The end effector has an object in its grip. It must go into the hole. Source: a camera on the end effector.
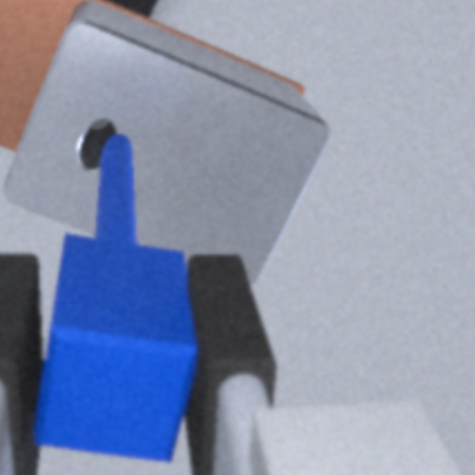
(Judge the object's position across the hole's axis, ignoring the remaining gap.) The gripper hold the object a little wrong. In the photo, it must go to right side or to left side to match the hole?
Left side
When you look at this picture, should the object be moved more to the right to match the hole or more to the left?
left
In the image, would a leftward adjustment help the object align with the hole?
Yes
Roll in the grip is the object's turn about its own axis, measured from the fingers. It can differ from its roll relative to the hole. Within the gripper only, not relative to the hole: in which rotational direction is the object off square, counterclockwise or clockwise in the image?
Clockwise
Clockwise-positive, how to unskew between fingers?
-10°
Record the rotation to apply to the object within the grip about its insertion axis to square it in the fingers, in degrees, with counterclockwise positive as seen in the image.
+10°
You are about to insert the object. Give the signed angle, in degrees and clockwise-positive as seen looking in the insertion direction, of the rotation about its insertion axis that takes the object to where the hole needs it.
+13°
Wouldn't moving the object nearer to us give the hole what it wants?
No
